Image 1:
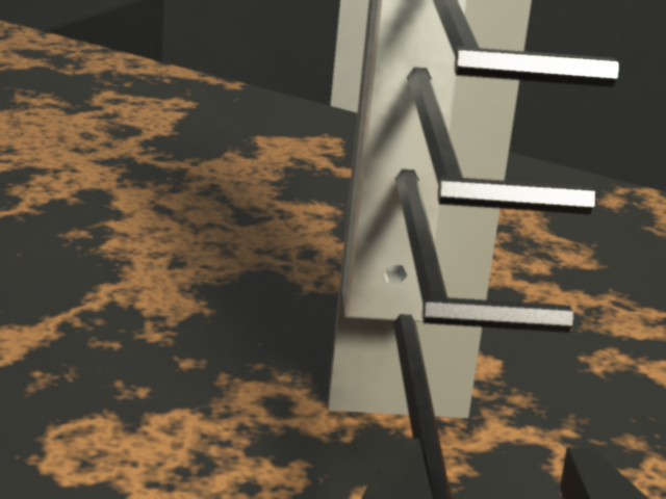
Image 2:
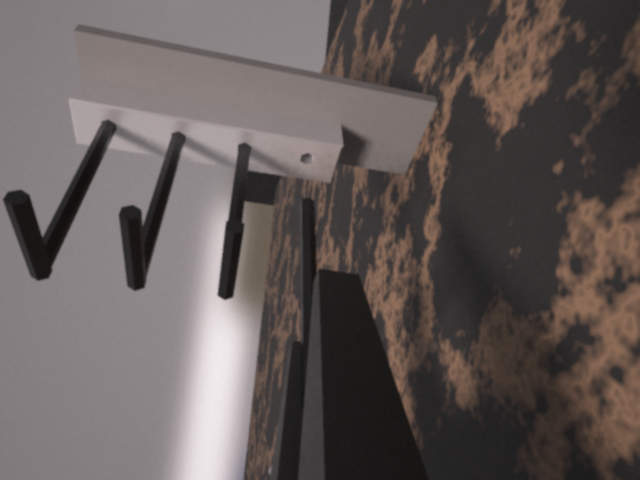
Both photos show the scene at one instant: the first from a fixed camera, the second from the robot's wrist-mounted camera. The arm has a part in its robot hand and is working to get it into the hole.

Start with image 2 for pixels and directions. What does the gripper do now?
It's lined up and straight, so guide it straight in.
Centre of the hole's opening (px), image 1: [395, 274]
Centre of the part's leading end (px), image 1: [404, 322]
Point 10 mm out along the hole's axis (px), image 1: [398, 291]
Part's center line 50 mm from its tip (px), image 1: [424, 430]
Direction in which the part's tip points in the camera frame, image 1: [-0.04, -0.42, 0.91]
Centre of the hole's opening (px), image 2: [307, 158]
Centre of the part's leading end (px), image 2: [307, 202]
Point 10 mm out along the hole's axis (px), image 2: [307, 173]
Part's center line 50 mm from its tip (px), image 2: [309, 307]
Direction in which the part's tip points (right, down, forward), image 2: [-0.03, -0.73, 0.68]
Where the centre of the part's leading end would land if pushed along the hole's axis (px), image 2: [306, 158]
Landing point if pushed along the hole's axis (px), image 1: [395, 273]
